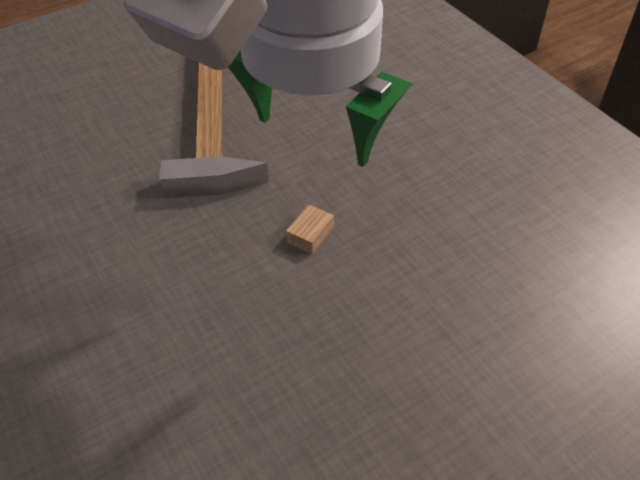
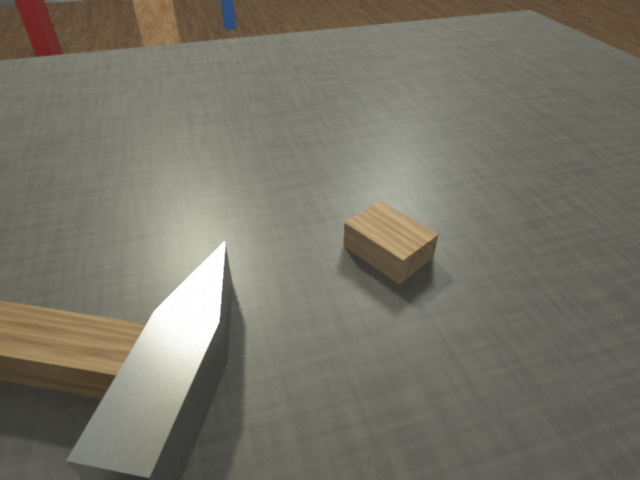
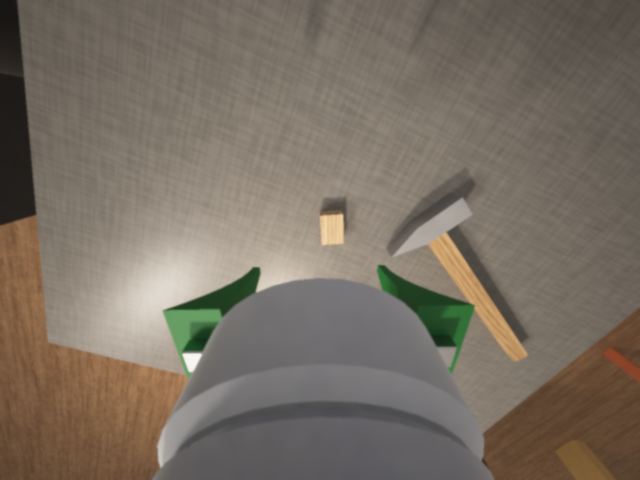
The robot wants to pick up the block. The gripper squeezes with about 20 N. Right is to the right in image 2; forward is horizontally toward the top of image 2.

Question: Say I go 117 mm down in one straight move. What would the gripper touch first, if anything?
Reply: The table
